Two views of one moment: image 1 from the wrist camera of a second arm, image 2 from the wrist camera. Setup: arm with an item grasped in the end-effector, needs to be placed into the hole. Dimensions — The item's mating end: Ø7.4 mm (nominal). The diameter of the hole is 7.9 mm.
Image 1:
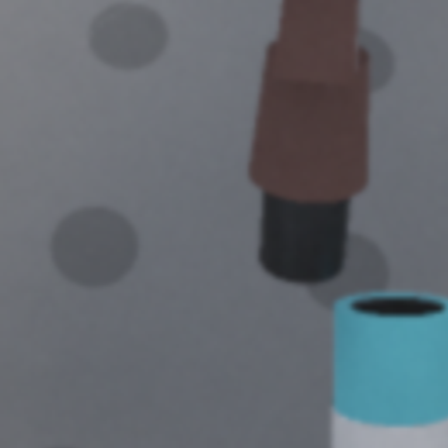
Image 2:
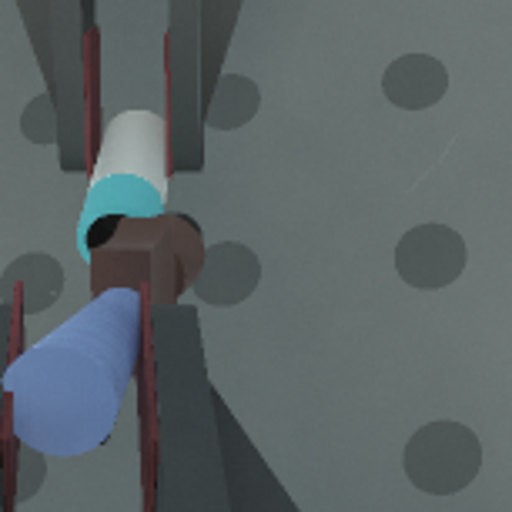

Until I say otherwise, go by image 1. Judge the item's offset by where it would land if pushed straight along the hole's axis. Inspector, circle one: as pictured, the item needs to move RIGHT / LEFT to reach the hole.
Right
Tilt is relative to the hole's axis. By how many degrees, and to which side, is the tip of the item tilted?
4° to the left
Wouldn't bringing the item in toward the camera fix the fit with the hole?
No
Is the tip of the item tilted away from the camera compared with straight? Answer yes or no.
yes
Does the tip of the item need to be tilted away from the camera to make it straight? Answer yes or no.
no
